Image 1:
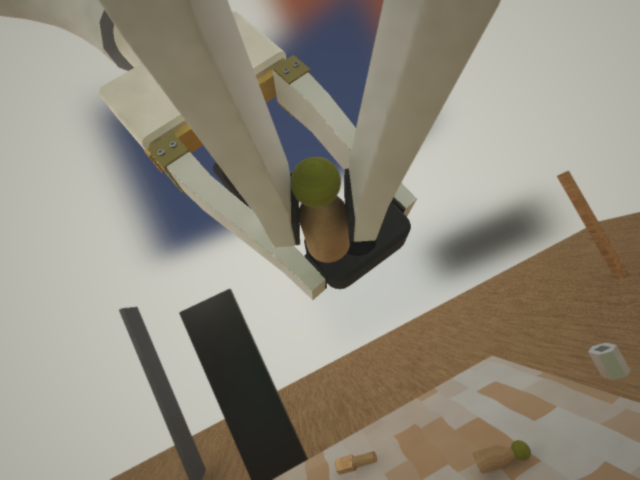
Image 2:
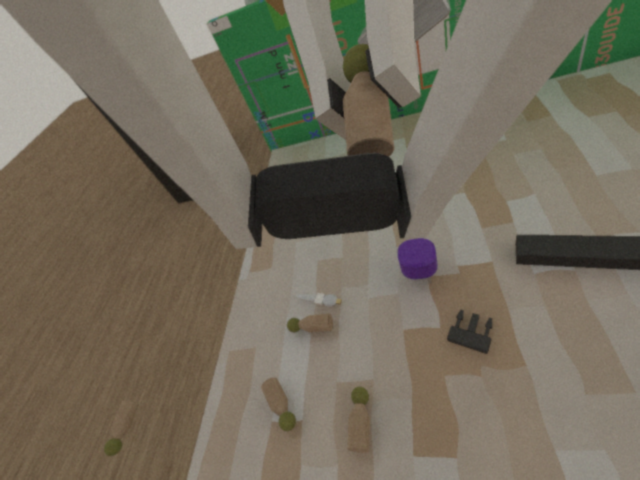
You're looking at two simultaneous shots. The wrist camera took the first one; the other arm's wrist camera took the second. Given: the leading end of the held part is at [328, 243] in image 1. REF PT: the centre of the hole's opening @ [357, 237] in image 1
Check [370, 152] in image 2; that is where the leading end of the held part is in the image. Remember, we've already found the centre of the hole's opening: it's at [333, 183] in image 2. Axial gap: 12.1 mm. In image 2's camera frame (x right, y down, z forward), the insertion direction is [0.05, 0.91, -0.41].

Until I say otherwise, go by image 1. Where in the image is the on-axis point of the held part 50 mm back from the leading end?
[314, 176]
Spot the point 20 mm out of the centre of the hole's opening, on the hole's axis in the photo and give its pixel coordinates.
[359, 219]
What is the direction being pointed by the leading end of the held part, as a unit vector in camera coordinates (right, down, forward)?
[0.12, 0.48, 0.87]
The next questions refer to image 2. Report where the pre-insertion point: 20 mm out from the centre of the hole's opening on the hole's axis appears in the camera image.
[330, 145]
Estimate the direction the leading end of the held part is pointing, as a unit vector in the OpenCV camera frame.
[0.04, 0.95, -0.31]
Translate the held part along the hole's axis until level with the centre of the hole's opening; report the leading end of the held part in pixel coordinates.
[373, 176]
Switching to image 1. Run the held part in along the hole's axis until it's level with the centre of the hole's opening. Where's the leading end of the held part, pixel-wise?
[329, 253]
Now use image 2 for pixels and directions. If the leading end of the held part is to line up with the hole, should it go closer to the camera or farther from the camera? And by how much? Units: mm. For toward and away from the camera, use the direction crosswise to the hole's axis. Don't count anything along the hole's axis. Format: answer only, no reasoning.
Farther, 1.7 mm
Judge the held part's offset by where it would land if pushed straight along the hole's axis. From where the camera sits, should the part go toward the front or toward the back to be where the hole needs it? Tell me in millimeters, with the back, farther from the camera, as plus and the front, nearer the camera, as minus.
+1.7 mm
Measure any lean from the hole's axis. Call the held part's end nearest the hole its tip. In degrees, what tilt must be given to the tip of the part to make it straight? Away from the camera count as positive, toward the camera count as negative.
-6°
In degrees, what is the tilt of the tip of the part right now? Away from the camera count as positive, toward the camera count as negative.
+6°
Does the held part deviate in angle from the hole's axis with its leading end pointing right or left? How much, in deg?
Left, 1 degree
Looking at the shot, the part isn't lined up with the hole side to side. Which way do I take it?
Left
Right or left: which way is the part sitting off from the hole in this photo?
right
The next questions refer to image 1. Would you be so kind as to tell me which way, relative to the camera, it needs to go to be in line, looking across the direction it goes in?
Away from the camera
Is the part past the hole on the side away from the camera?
No
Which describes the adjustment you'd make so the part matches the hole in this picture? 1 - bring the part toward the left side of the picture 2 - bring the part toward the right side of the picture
2
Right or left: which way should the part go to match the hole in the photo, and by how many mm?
Right, 13.9 mm
